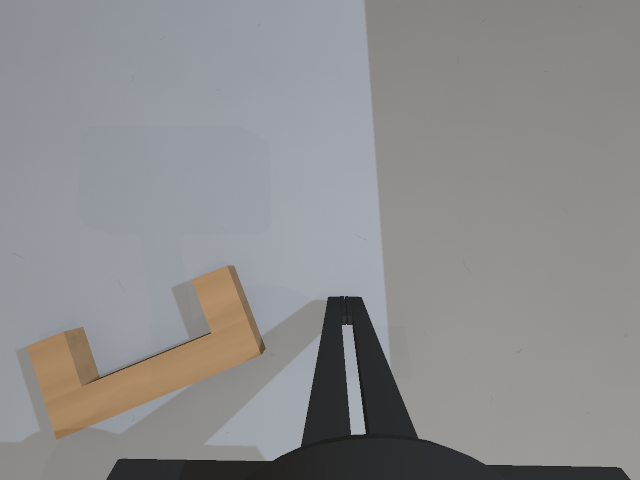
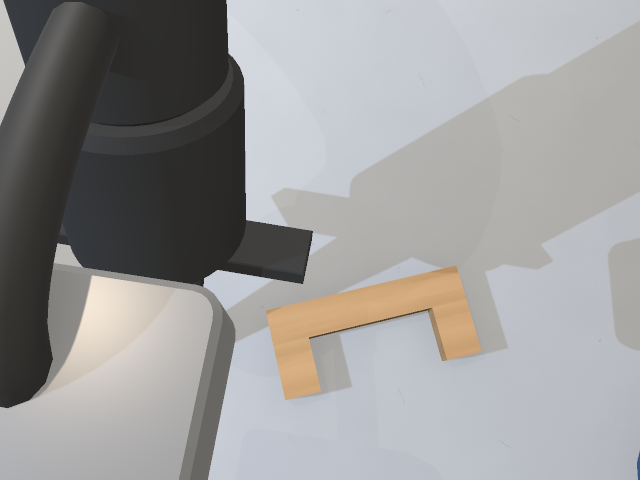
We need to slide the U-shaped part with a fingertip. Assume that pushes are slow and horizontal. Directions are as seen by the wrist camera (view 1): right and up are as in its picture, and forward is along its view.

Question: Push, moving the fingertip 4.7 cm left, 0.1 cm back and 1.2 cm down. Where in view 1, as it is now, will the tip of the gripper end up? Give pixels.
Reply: (237, 327)

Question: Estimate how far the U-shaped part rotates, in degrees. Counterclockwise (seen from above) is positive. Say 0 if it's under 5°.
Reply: 0
